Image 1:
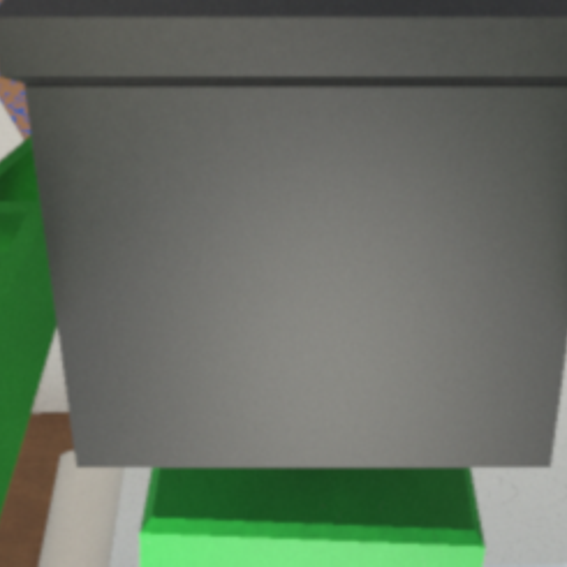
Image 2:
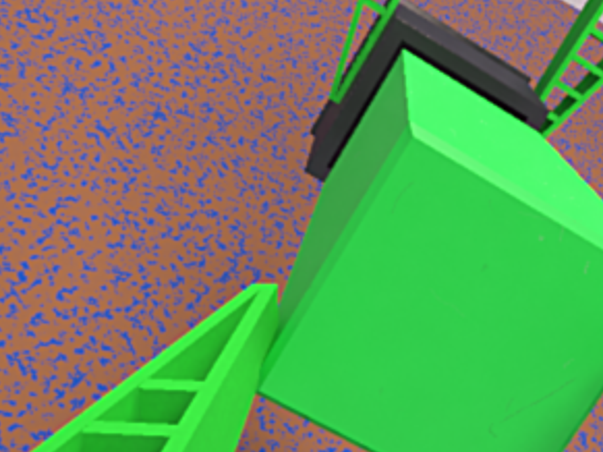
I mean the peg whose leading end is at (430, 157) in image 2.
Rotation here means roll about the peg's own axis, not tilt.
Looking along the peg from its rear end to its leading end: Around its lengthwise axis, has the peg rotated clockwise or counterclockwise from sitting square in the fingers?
clockwise

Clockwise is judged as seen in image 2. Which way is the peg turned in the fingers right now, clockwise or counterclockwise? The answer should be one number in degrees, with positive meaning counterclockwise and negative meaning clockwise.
-29

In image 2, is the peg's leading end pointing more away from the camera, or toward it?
away
